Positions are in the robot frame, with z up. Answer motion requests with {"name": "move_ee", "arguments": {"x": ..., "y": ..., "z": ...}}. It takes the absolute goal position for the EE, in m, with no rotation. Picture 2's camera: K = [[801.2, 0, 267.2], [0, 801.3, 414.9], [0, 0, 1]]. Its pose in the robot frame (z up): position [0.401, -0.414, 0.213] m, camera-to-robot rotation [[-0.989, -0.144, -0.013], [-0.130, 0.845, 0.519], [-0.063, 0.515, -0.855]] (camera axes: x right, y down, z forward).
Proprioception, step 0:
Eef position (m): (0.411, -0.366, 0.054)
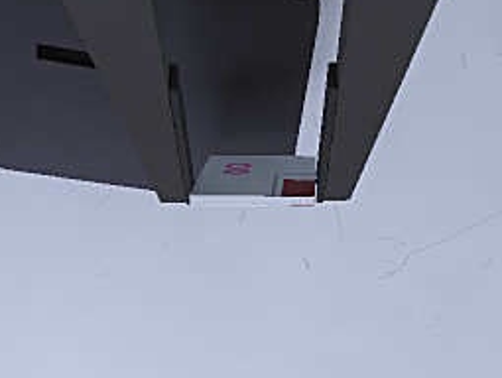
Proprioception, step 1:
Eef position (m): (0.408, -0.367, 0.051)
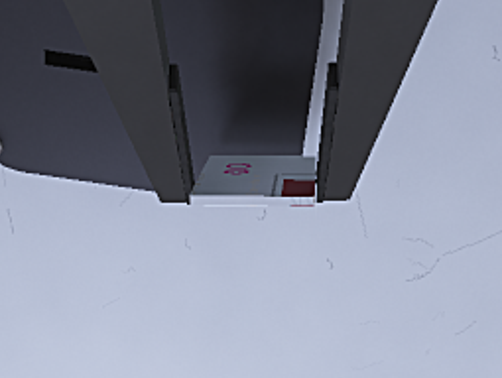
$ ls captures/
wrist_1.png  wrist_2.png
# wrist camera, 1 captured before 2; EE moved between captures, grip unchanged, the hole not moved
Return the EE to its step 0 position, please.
{"name": "move_ee", "arguments": {"x": 0.411, "y": -0.366, "z": 0.054}}
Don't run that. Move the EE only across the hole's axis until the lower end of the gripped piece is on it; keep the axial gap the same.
{"name": "move_ee", "arguments": {"x": 0.447, "y": -0.381, "z": 0.051}}
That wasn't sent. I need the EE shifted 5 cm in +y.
{"name": "move_ee", "arguments": {"x": 0.408, "y": -0.317, "z": 0.051}}
